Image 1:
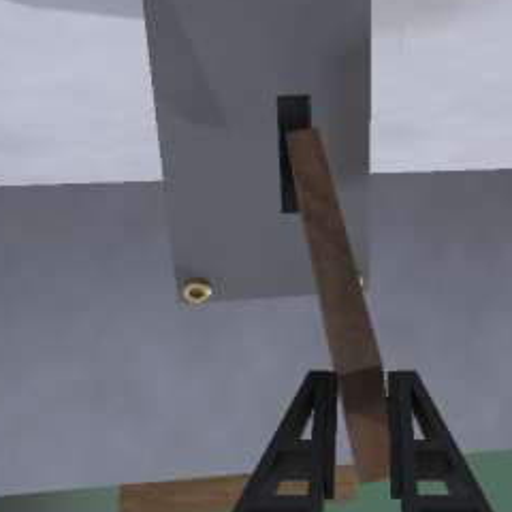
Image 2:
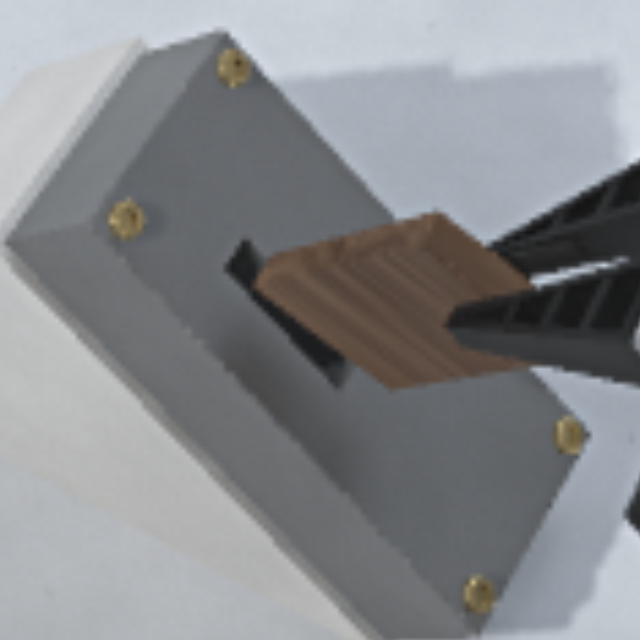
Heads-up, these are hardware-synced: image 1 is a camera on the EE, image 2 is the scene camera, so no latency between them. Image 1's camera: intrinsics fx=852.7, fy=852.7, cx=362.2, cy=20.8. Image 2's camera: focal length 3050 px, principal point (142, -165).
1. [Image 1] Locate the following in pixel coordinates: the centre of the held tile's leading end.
(310, 184)
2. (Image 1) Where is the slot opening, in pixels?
(295, 156)
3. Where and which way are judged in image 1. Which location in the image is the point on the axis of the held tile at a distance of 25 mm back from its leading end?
(331, 269)
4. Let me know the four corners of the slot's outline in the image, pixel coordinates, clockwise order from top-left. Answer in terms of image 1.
(276, 95), (310, 94), (313, 212), (281, 213)
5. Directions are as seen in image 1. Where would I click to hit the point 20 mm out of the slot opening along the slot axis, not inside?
(297, 207)
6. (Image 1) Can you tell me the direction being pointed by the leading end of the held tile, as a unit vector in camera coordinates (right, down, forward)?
[-0.21, -0.52, 0.83]
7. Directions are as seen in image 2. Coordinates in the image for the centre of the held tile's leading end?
(330, 322)
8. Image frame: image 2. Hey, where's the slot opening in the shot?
(292, 314)
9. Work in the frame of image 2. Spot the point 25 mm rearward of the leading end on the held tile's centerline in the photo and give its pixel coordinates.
(398, 308)
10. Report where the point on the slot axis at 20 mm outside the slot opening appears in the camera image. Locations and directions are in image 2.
(361, 302)
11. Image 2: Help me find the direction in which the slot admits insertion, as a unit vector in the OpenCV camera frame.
[-0.57, 0.23, 0.79]
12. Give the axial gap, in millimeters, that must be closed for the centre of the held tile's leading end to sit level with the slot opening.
13 mm
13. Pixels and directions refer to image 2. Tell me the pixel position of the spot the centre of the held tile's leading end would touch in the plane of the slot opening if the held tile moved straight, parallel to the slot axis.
(287, 330)
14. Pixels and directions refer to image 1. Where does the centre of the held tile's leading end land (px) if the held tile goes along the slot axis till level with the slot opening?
(308, 152)
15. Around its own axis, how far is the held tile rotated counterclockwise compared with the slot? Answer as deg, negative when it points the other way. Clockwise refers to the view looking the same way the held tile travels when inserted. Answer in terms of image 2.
6.6
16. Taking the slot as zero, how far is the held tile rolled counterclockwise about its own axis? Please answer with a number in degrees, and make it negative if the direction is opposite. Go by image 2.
6.6
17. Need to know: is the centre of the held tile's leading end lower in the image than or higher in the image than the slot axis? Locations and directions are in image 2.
Lower
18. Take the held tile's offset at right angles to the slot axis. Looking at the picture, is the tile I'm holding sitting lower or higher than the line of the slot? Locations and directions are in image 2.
lower
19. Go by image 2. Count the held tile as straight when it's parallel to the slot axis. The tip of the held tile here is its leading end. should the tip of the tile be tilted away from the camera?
no
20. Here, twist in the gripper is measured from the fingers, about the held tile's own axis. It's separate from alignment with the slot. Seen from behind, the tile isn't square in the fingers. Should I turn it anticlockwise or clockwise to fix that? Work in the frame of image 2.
clockwise
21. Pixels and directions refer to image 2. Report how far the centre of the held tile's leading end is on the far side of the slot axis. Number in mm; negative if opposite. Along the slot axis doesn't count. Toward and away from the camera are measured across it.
-2
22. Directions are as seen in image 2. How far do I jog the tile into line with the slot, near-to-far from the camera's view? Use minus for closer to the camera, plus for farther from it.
+2 mm
